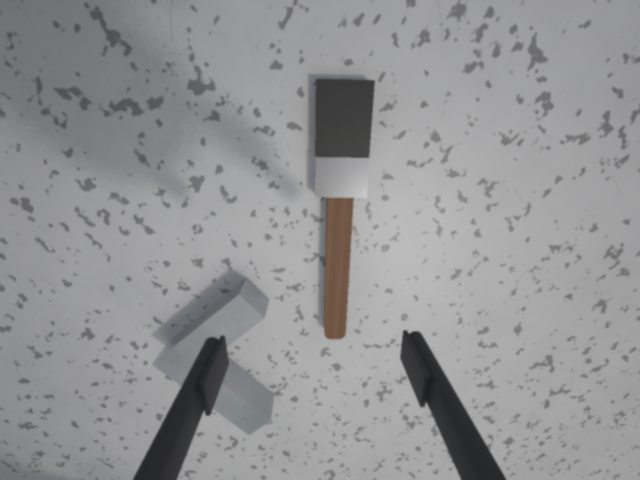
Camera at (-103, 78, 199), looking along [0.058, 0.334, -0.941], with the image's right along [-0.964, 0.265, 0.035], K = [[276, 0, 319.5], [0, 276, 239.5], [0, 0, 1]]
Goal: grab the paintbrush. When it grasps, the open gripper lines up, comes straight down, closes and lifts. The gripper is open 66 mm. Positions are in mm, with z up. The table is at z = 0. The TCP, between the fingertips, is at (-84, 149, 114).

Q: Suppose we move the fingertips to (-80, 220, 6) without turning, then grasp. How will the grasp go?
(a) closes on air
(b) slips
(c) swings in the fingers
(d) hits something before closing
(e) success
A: e
